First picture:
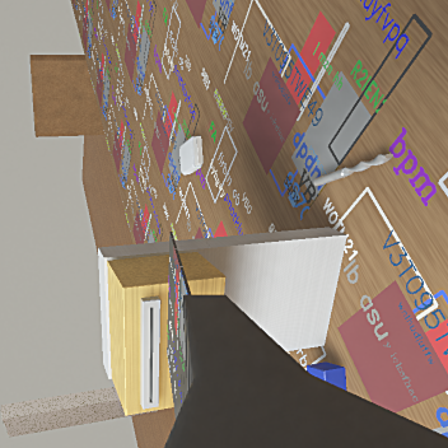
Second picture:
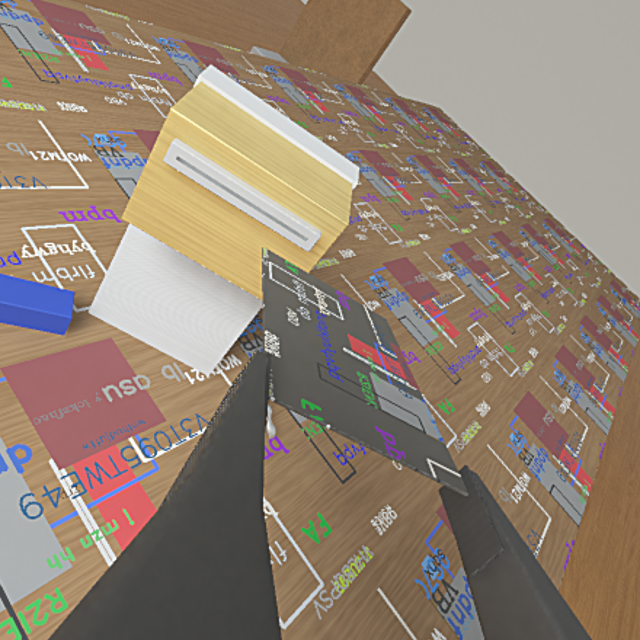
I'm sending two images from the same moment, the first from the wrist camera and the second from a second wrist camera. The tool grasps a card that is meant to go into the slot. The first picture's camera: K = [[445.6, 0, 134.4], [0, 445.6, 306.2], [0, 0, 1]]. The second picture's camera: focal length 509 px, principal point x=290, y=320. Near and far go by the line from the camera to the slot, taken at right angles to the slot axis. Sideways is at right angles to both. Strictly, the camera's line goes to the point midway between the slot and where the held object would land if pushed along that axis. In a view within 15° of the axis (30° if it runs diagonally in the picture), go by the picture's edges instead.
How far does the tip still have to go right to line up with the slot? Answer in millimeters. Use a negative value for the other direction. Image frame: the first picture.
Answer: -22.0
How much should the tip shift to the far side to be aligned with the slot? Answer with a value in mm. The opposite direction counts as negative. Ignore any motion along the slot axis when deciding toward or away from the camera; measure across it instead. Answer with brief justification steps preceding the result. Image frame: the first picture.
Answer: The first picture: tip at x=169, y=295, slot at x=151, y=357
The second picture: tip at x=326, y=285, slot at x=244, y=200
Let g be the gap along the axis, d the offset away from the first picture's camera, and s the offset to the right in the first picture
s ≈ 22.0 mm
In the first picture it looks -19.3 mm out along the axis: 0.59 g + 0.8 d - 0.07 s = -19.3
In the second picture it looks 39.4 mm across the axis (right is positive): -0.92 d + 0.4 s = 39.4
Solving: g = 15.0 mm, d = -33.3 mm
Final answer: 33.3
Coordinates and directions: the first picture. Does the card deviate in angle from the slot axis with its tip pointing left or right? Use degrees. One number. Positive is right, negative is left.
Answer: 11
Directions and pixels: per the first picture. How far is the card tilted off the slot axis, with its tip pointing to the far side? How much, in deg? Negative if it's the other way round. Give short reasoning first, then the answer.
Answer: Tip at x=169, y=295
50 mm back along its center line: x=179, y=352
If it were straight, that would be at x=218, y=357
The difference has a component of 21.8 px to the near side
At about 2.47 px/mm, that's 21.8 / 2.47 = 8.8 mm
Its tail end leans asin(8.8 / 50) = 10° that way, so its tip points to the far side
Final answer: 10
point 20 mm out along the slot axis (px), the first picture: x=164, y=381
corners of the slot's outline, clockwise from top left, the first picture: x=150, y=308, x=153, y=308, x=152, y=401, x=149, y=401
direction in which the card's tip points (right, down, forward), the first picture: [0.01, -0.38, 0.92]
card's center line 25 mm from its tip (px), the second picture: x=335, y=316
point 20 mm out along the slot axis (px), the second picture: x=231, y=226
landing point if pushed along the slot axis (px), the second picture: x=329, y=262
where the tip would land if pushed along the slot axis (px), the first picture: x=158, y=281
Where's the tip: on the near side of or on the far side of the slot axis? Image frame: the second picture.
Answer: far side
